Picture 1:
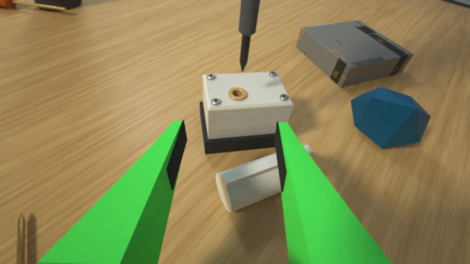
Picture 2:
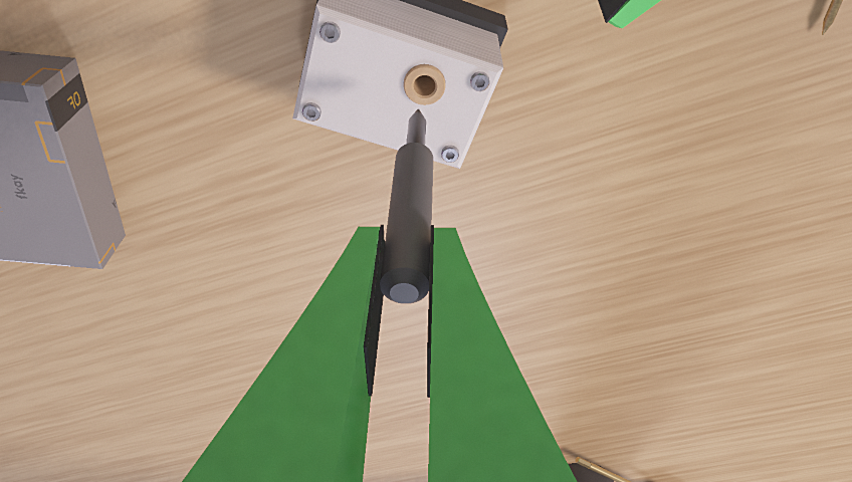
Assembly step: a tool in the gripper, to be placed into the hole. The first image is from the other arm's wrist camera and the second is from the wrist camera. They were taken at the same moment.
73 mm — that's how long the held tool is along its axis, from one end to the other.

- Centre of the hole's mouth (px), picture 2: (424, 86)
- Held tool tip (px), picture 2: (418, 110)
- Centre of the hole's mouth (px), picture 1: (237, 92)
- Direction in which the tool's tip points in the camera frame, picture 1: [-0.08, 0.68, 0.73]
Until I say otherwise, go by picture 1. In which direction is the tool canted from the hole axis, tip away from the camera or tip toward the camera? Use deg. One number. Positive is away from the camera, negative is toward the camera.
0
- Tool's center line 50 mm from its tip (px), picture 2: (409, 218)
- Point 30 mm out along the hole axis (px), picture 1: (242, 51)
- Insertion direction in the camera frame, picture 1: [-0.09, 0.67, 0.73]
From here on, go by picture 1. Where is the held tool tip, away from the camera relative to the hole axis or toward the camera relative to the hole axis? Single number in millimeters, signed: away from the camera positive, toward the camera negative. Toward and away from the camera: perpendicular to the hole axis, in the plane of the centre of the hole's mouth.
0.3
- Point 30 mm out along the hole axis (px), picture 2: (421, 135)
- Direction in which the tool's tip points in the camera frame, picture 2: [0.03, -0.63, 0.78]
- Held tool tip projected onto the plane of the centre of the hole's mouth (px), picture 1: (239, 92)
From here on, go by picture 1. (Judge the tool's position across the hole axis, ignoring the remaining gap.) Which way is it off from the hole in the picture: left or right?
Right
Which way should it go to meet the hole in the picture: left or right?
Left
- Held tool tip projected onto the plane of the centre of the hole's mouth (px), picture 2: (420, 84)
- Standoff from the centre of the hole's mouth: 16.6 mm
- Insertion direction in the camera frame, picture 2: [0.02, -0.63, 0.78]
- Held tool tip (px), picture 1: (242, 71)
